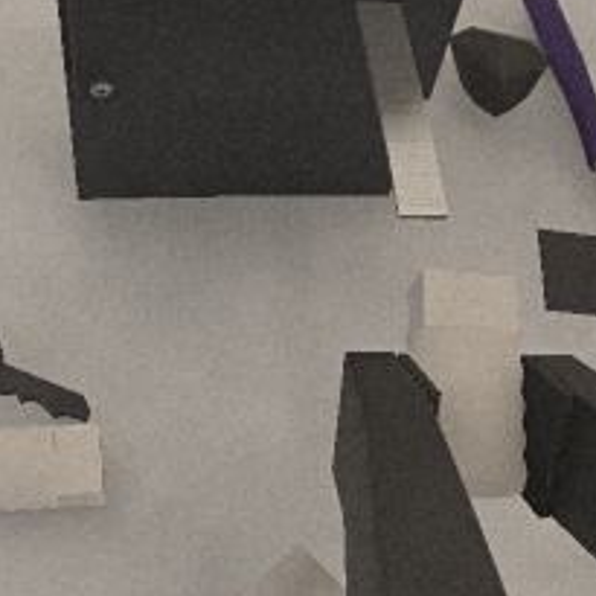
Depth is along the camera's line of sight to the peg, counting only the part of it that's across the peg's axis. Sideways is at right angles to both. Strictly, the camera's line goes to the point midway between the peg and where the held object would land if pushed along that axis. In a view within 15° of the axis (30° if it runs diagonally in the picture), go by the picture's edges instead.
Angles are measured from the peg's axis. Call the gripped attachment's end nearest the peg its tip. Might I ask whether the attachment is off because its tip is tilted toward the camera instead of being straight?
Yes

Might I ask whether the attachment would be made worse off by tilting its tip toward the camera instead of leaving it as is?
Yes

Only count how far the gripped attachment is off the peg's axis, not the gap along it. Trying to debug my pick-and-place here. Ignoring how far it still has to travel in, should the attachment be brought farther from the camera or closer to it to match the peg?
Closer

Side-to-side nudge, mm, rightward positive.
-4.3 mm

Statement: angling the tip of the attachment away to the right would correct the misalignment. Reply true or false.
false

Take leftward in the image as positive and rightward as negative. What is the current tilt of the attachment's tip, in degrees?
-7°

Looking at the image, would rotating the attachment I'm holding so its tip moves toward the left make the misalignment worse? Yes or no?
No
